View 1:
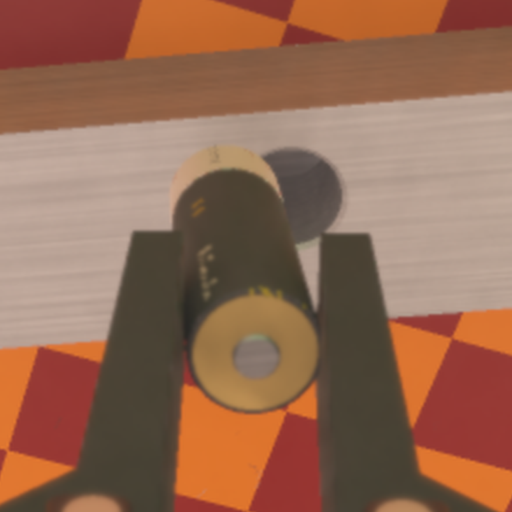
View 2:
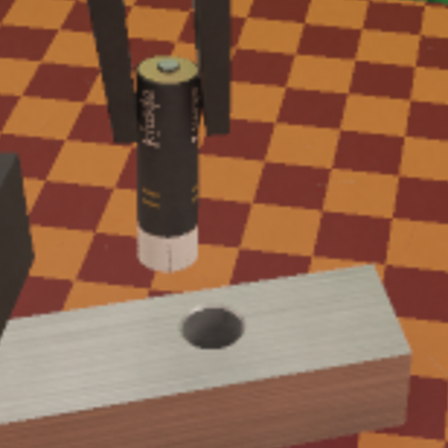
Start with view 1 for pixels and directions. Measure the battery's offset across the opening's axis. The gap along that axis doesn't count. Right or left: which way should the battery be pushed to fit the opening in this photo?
It should be pushed to the right.
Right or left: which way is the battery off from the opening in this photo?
It's off to the left.
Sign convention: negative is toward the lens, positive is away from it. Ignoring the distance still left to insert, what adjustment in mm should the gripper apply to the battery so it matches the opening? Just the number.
8.9
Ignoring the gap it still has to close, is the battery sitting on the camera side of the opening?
Yes
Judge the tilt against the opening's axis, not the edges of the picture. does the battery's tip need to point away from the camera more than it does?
no
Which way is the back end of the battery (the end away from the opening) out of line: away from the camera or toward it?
Toward it
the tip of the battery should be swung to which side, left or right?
right
